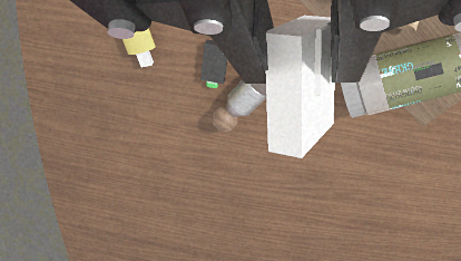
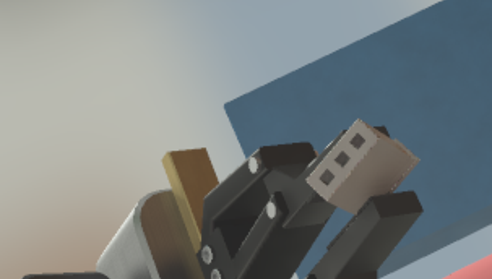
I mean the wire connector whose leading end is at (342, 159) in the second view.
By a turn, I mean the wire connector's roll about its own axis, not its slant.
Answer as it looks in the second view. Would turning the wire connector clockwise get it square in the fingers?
Yes
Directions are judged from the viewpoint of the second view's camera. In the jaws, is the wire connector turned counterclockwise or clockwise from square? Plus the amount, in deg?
21.4° counterclockwise
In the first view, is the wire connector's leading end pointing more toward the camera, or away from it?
Away
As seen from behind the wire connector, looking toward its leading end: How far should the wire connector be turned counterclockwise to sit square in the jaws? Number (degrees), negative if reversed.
21.4
